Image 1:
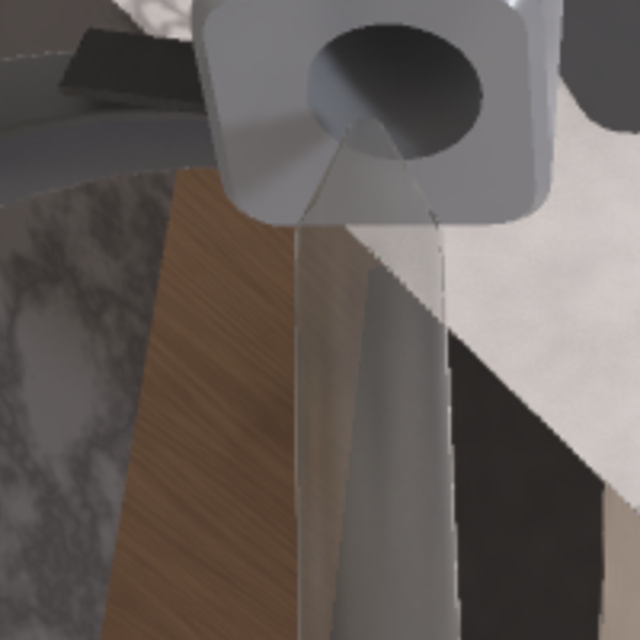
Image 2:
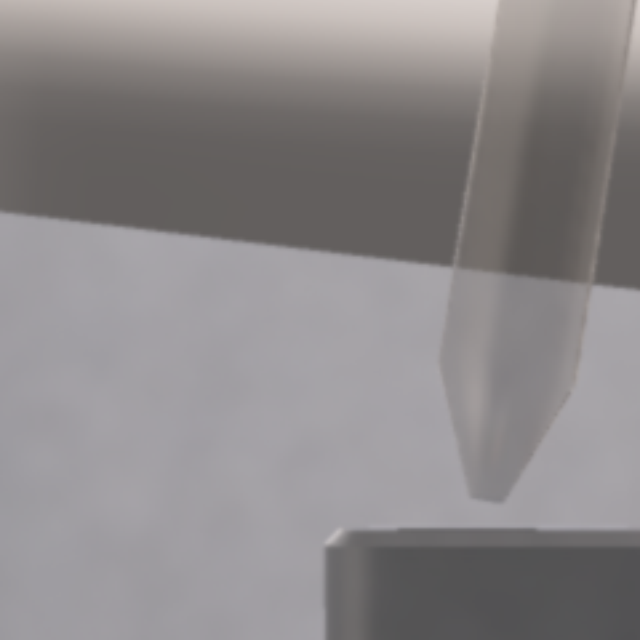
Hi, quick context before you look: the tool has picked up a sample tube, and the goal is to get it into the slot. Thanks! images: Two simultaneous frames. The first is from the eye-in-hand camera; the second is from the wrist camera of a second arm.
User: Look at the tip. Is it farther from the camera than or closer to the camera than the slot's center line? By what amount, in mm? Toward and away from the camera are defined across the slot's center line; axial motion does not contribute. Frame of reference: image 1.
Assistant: 2 mm farther
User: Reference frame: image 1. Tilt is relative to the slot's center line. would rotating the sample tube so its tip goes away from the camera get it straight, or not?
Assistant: yes
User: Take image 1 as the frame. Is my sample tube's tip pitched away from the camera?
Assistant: No.
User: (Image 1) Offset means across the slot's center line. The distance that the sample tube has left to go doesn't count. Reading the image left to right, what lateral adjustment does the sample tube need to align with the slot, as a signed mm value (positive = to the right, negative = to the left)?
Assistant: +2 mm
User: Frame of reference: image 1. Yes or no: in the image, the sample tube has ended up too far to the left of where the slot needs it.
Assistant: Yes
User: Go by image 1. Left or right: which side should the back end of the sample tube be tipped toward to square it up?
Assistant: Left
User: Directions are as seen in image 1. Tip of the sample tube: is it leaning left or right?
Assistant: Left.
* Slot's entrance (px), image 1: [393, 94]
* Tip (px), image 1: [365, 129]
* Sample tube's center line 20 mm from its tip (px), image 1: [371, 347]
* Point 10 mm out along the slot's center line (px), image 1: [382, 186]
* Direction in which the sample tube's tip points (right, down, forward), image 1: [-0.02, -0.91, 0.42]
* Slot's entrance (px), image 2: [468, 528]
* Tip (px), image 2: [486, 499]
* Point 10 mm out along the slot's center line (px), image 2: [469, 404]
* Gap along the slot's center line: 2 mm
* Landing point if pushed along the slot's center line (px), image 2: [486, 528]
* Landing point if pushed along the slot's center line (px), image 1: [368, 108]
